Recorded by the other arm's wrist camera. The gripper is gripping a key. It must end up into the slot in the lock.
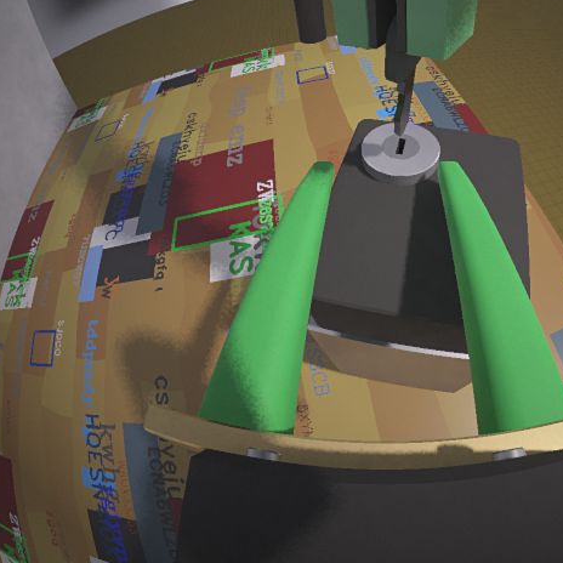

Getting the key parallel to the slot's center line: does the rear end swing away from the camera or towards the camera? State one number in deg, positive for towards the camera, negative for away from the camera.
-11
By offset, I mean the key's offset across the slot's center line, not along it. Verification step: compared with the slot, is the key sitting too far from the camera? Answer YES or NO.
NO
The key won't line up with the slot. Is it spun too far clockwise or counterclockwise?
It's spun 16° too far clockwise.
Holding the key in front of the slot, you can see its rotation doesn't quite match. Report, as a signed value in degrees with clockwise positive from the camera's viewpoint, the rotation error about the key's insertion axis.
+16 degrees
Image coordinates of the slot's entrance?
[400, 146]
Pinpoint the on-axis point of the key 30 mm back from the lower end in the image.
[406, 68]
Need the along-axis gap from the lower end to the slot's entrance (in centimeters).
1.16 cm
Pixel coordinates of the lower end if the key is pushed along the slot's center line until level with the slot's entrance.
[398, 156]
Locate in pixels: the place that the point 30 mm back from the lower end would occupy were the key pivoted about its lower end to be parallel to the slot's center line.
[401, 57]
